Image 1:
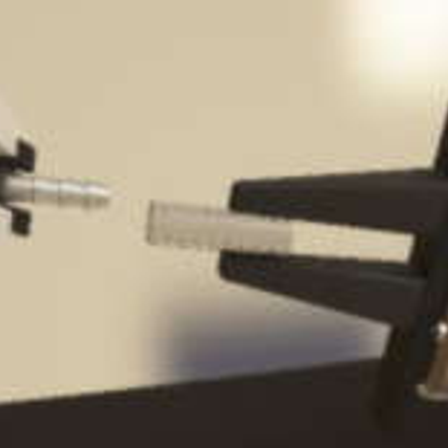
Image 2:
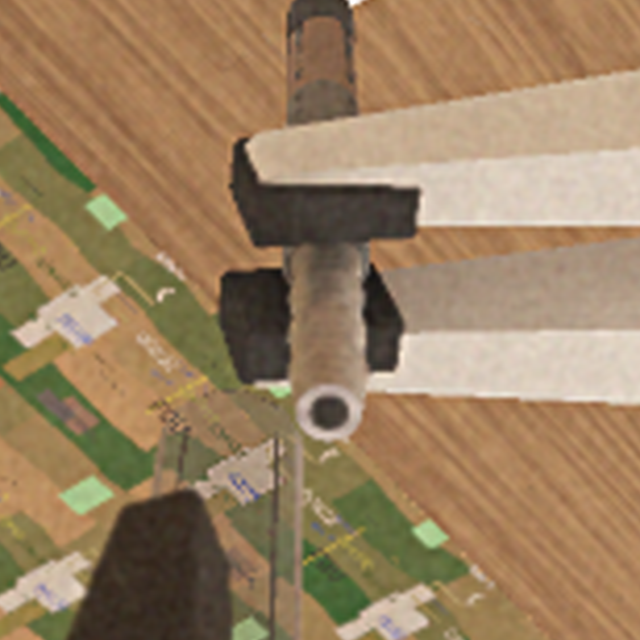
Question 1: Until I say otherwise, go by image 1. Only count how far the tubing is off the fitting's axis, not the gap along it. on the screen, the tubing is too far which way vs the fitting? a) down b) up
a
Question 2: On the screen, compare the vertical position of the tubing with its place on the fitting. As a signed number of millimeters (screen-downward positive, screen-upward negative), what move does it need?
-4.5 mm
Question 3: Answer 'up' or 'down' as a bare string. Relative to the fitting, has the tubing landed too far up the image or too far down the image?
down
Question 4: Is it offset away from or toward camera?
Away
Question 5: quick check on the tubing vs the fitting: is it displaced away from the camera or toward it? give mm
away from the camera, 7.3 mm
